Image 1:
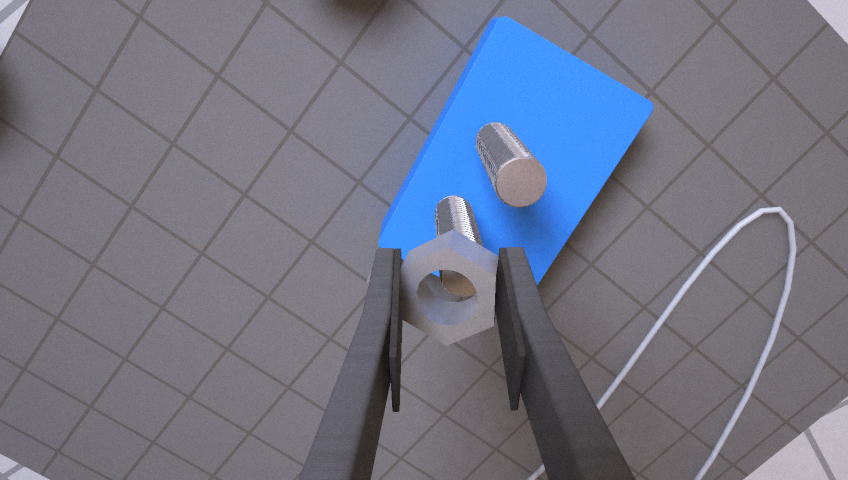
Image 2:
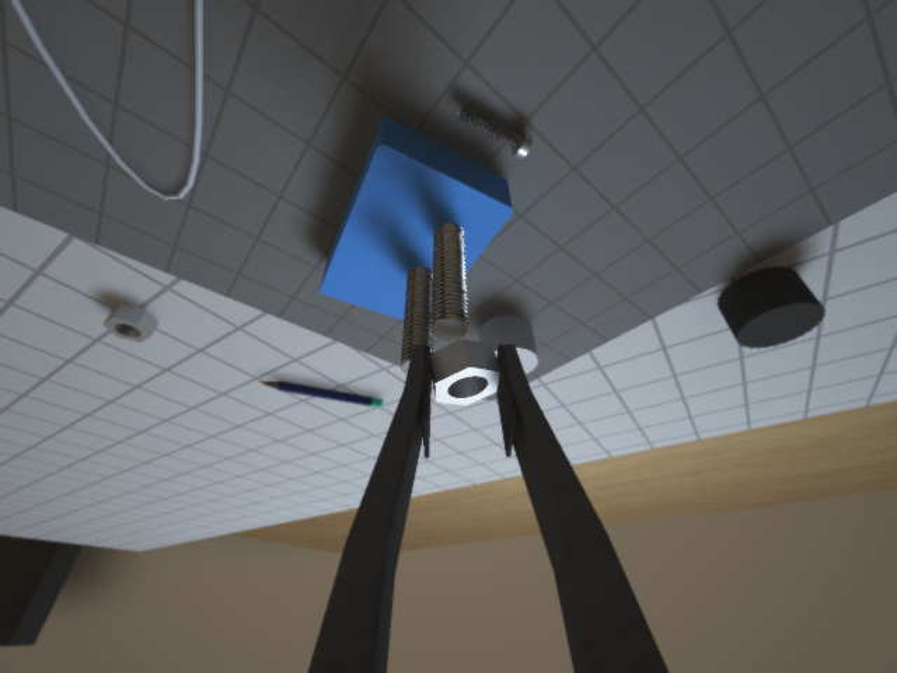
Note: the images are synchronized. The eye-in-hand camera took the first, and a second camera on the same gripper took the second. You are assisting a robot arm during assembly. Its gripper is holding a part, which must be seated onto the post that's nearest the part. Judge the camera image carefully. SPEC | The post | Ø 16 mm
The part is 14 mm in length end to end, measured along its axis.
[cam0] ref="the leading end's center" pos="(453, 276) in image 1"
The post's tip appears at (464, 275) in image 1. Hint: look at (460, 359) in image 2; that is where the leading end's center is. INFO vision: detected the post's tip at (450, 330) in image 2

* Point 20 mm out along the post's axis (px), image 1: (470, 305)
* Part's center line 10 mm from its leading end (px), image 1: (448, 291)
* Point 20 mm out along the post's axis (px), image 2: (450, 371)
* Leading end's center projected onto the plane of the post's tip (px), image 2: (459, 337)
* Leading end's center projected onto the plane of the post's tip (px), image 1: (451, 261)
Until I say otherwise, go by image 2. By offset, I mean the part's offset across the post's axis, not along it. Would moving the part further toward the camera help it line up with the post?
Yes
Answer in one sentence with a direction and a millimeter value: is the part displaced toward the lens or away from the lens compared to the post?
It is displaced 5.0 mm away from the lens.
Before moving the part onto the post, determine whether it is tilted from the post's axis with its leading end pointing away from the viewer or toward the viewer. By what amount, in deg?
0°
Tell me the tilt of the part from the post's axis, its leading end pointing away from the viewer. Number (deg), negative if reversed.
0
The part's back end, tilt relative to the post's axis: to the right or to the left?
Right
